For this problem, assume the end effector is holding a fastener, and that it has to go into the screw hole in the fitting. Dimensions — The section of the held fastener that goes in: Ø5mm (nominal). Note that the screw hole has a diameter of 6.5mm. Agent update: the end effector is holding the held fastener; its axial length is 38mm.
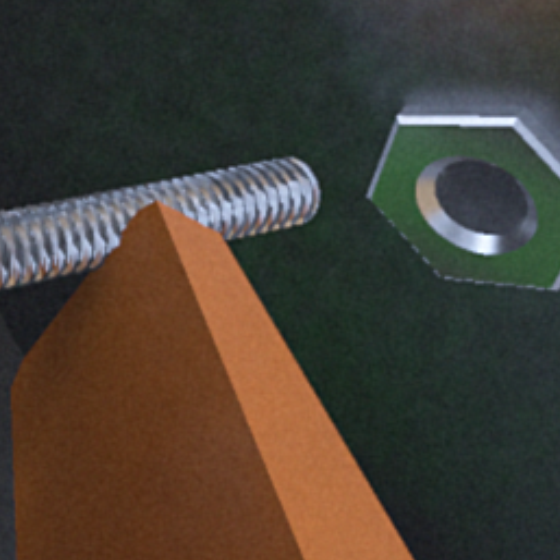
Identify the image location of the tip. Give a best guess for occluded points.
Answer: (294, 190)
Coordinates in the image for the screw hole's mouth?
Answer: (474, 205)
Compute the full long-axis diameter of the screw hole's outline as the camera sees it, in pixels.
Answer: 99 px
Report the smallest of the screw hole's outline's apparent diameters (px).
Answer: 68 px
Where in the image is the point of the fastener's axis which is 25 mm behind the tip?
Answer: (13, 248)
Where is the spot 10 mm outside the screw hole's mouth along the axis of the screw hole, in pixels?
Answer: (417, 287)
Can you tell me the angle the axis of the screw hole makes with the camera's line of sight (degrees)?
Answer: 41 deg
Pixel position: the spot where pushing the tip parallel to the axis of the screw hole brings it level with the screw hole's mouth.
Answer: (338, 137)
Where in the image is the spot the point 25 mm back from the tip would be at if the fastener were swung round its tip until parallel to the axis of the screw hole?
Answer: (106, 412)
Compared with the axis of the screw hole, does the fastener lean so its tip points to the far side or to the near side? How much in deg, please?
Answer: far side, 10 deg
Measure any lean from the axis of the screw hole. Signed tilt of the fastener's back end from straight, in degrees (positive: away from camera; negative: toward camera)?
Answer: -10°
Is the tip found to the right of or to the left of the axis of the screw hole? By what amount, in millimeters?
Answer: left, 10 mm
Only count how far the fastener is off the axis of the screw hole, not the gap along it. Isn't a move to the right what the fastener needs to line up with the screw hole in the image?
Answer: Yes
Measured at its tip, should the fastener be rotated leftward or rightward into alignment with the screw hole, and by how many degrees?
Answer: Leftward, 25°
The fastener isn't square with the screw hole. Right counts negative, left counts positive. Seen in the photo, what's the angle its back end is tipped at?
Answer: 25°
